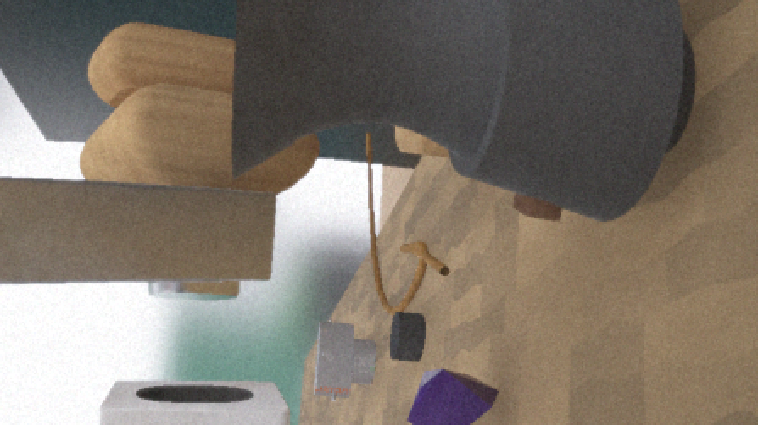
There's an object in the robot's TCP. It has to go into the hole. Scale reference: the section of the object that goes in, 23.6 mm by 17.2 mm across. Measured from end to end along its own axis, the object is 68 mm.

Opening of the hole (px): (194, 393)
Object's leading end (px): (193, 296)
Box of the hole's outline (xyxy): [139, 385, 250, 402]
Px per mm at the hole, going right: 4.4
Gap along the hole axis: 20.9 mm
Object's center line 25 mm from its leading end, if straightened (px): (194, 197)
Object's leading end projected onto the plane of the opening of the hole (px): (192, 378)

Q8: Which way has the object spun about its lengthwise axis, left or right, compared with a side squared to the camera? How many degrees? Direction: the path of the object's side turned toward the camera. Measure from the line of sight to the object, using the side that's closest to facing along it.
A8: 23° right

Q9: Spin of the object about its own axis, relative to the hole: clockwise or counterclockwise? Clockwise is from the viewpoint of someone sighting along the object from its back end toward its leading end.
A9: Counterclockwise

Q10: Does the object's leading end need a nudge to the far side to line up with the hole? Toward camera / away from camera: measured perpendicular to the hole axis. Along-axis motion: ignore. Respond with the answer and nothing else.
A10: No

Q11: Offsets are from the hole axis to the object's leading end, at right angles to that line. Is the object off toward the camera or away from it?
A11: away

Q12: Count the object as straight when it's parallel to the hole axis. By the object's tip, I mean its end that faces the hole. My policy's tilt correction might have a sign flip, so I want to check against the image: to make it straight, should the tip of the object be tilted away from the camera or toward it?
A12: The tip should be tilted away from the camera.

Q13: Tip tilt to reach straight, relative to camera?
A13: 9° away from the camera.

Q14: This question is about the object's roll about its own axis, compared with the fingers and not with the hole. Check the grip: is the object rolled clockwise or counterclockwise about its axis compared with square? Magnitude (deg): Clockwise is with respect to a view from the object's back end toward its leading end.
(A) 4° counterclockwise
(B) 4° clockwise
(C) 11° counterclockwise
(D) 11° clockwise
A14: D
